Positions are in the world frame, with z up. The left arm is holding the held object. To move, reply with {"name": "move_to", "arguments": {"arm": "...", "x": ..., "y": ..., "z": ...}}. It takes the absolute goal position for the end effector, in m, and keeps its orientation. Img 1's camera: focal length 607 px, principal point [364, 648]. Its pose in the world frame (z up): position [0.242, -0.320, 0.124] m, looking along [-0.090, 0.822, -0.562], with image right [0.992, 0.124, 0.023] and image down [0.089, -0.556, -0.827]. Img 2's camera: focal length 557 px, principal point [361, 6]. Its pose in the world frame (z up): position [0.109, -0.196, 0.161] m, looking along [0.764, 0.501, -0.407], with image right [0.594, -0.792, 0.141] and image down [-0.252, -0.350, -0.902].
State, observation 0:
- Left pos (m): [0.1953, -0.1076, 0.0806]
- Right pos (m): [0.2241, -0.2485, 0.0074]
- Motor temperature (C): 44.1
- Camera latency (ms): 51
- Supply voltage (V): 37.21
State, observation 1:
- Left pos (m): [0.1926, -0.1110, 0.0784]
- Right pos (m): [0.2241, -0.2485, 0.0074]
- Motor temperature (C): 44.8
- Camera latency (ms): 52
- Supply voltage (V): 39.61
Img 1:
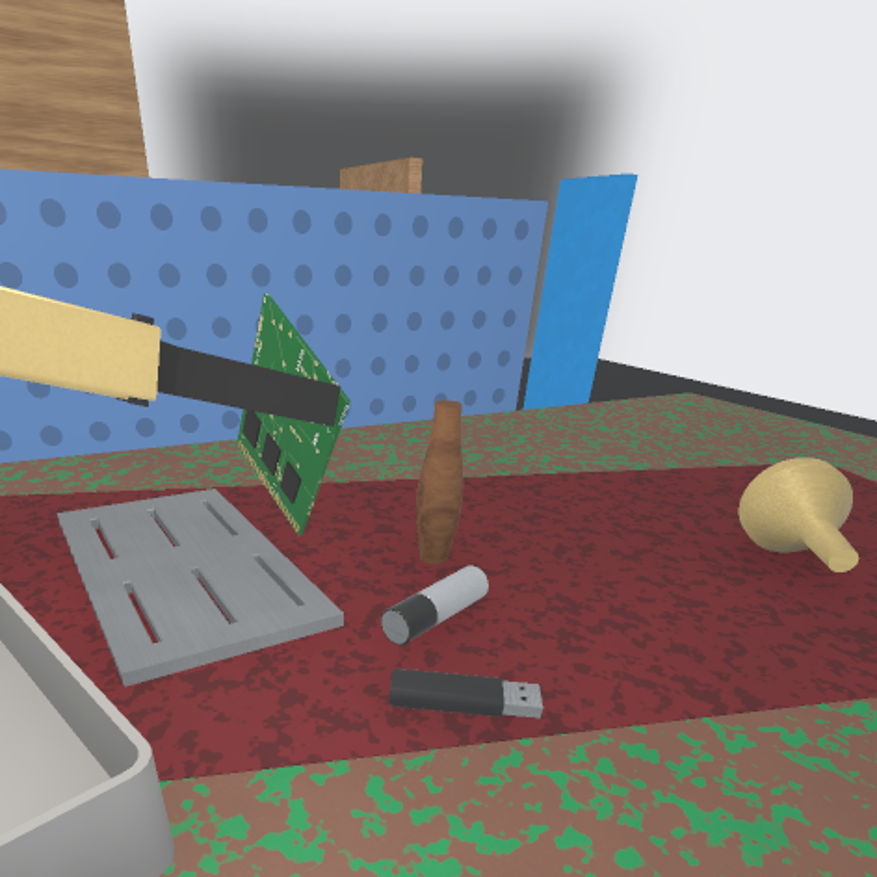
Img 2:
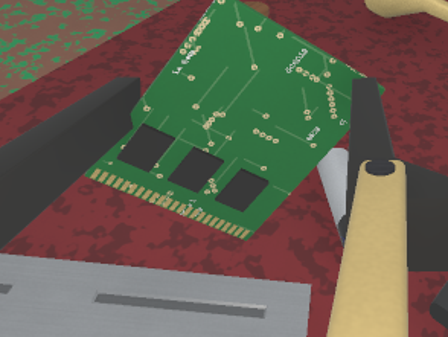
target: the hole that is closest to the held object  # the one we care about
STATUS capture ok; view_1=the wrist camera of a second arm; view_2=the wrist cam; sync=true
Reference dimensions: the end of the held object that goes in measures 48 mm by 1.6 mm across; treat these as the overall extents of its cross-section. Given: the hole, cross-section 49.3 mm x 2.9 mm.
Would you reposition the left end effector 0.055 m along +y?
{"name": "move_to", "arguments": {"arm": "left", "x": 0.1926, "y": -0.0560, "z": 0.0784}}
